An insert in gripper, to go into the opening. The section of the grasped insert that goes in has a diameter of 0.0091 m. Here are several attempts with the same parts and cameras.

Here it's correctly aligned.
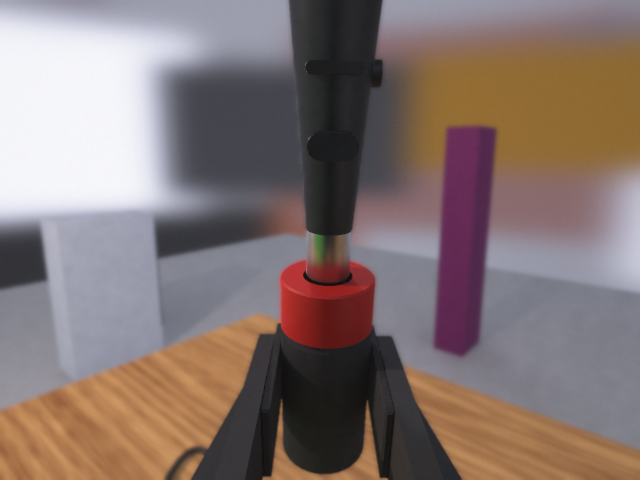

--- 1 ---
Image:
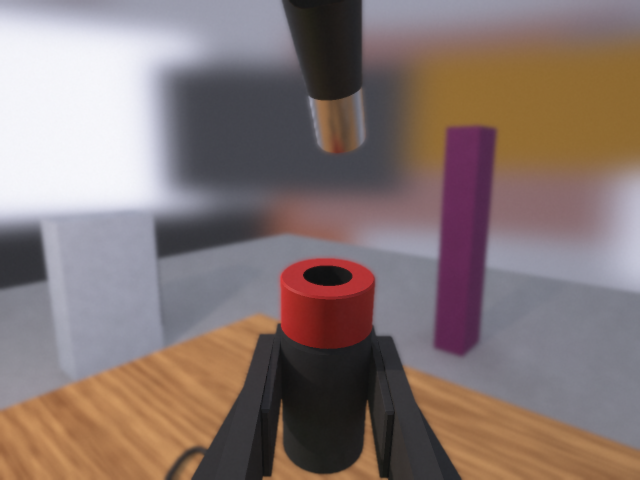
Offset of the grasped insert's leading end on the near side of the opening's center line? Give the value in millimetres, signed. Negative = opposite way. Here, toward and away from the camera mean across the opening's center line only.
1.1
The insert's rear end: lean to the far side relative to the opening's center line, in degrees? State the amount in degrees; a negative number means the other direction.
-26.0
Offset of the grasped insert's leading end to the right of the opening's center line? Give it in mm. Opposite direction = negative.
1.9
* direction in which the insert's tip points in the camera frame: [0.16, 0.69, 0.70]
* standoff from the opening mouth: 27.7 mm

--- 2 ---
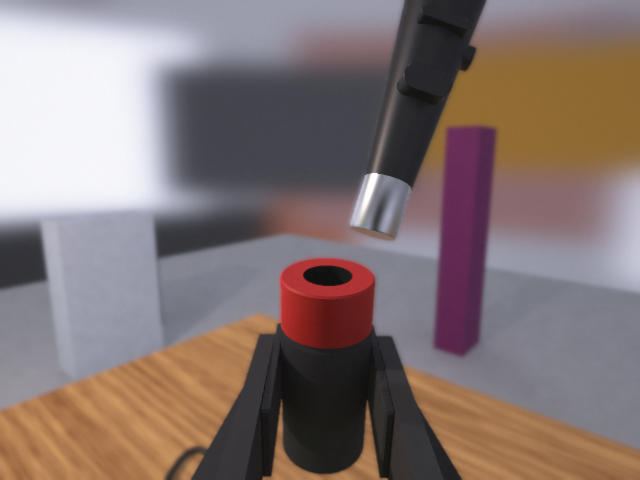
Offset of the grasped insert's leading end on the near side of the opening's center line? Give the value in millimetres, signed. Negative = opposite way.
5.0
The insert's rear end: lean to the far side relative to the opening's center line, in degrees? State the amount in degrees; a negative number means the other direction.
26.7
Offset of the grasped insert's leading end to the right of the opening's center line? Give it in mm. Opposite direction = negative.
8.3
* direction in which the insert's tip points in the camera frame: [-0.31, 0.95, -0.10]
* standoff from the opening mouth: 11.2 mm

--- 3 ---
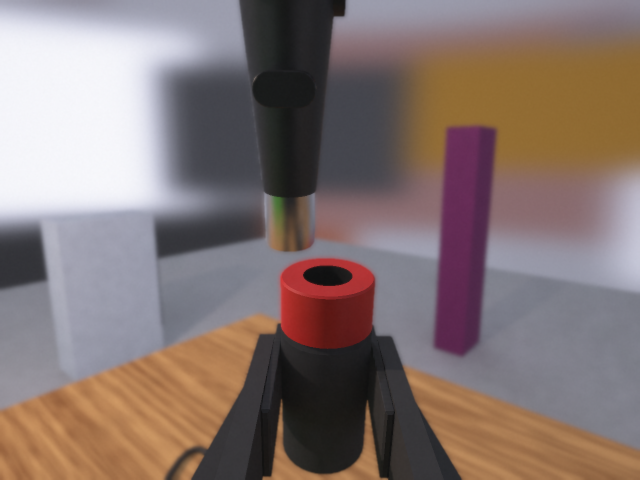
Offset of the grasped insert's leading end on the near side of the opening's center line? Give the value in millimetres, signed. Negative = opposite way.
6.8
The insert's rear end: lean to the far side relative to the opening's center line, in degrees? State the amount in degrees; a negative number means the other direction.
-5.4
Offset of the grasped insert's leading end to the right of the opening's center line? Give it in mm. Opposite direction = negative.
-7.4
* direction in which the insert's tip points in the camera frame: [-0.02, 0.90, 0.43]
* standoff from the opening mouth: 9.8 mm

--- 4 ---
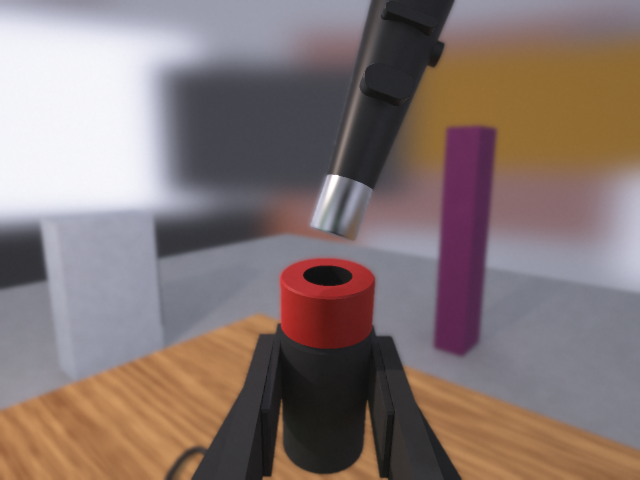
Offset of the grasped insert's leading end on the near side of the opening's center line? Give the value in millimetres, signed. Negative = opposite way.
4.9
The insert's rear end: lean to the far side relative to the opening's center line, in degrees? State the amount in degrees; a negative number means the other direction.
21.3
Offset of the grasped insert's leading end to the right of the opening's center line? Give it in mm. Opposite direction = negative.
0.7
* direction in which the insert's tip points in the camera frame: [-0.32, 0.95, -0.02]
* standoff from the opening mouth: 10.7 mm

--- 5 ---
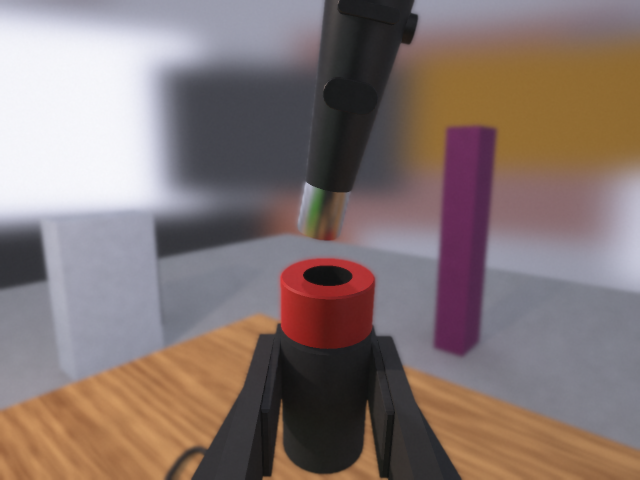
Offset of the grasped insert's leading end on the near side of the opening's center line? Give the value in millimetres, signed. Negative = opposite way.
-1.1
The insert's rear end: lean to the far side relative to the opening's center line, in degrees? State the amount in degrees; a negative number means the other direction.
-4.1
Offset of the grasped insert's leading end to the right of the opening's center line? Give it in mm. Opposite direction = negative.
-2.1
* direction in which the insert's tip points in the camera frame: [-0.20, 0.90, 0.40]
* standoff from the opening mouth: 9.2 mm

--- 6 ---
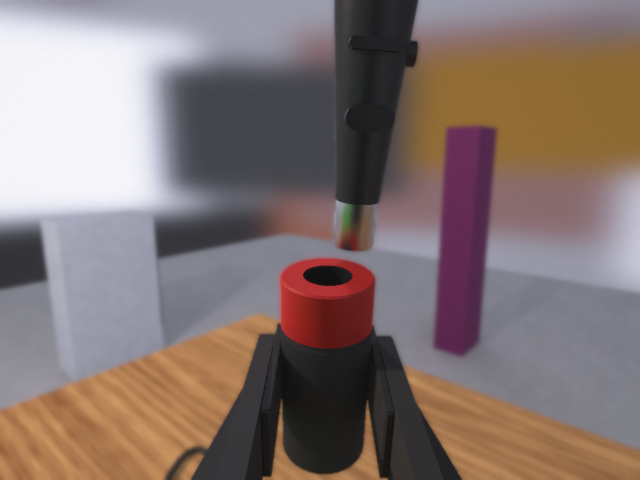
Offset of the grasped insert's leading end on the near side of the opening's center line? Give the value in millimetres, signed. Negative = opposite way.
-7.0
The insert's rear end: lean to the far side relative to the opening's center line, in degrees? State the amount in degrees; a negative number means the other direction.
0.9
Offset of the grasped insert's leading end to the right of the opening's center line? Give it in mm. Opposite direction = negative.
5.1
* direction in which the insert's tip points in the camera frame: [-0.06, 0.94, 0.32]
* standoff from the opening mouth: 4.4 mm

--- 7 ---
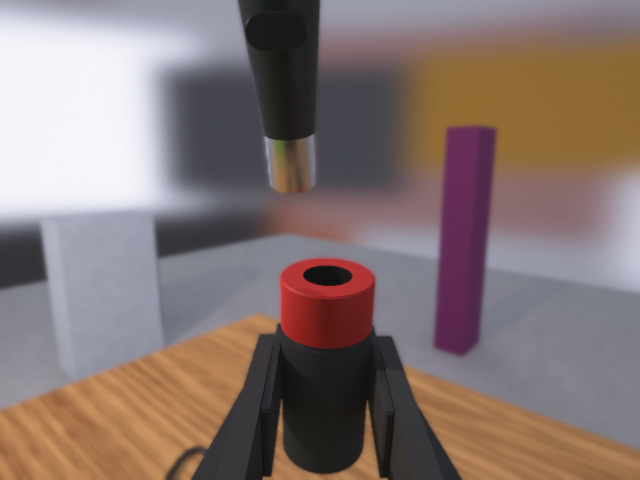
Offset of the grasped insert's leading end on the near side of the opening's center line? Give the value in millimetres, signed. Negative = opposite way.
-0.4
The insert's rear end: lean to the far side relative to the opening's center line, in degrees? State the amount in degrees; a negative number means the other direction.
-13.1
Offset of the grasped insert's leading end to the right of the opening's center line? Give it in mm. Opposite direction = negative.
-7.1
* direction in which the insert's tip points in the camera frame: [0.04, 0.84, 0.54]
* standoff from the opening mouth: 19.2 mm
